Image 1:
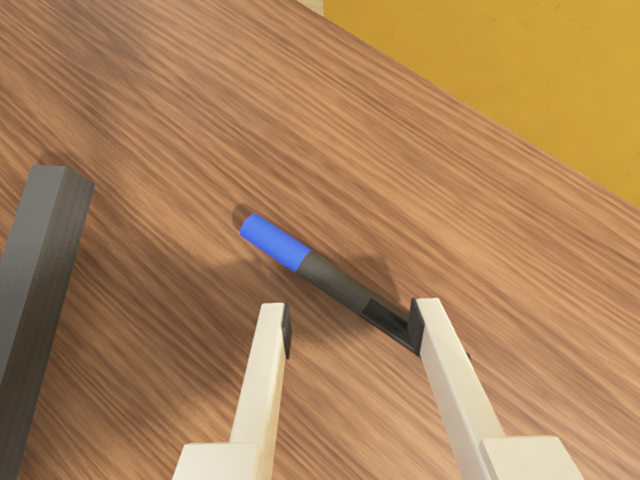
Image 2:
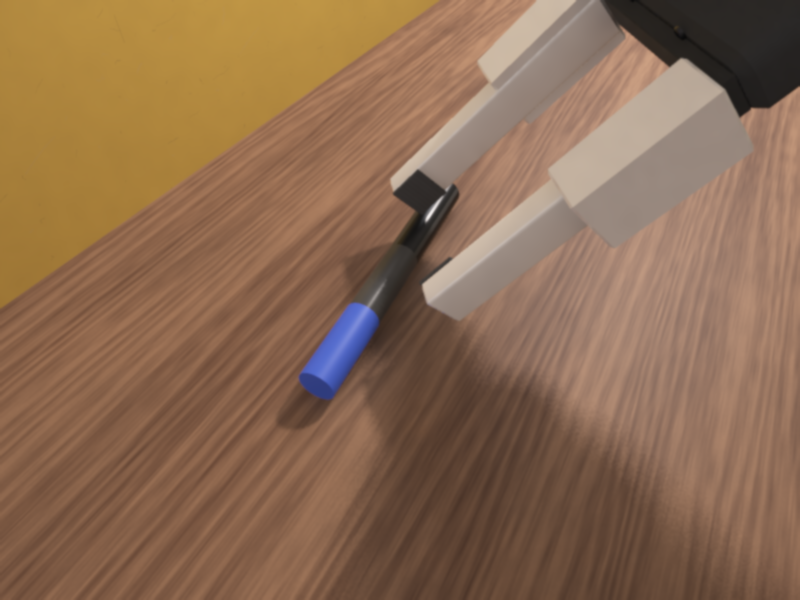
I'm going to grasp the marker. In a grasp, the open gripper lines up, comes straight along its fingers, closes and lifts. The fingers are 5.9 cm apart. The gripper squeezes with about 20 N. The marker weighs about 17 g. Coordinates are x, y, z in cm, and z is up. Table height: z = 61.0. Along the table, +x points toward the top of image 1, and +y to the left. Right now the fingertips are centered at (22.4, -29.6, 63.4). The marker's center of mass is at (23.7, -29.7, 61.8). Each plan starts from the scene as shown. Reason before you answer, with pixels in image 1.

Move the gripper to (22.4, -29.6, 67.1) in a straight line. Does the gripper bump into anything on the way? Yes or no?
Path of the gripper's tip: (349, 314) to (355, 313)
Height above the table: 2.4 cm to 6.1 cm
Nothing is in the way.
Answer: No

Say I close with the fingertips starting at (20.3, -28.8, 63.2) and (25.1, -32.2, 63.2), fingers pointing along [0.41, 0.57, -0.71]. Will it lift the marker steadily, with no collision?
Open fingertips: (332, 357) and (397, 260)
Their height above the table: 2.2 cm
Way in: clear.
The fingers overlap it by 0.2 cm from their tips.
They meet a corner or a slope.
That's too steep for friction to hold.
Answer: No.

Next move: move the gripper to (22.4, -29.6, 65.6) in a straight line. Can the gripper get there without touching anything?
Path of the gripper's tip: (349, 314) to (352, 313)
Height above the table: 2.4 cm to 4.6 cm
Nothing is in the way.
Answer: Yes.

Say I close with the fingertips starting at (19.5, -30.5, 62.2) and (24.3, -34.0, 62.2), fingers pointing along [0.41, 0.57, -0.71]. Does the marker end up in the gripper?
Open fingertips: (366, 373) and (426, 279)
Their height above the table: 1.2 cm
Way in: clear.
The fingers overlap it by 1.6 cm from their tips.
Width at the pads: 1.5 cm
Once gripped, the pads press on it head-on.
Weight: about 17 g
Center of mass: (347, 290)
The pads can hold that.
Answer: Yes.
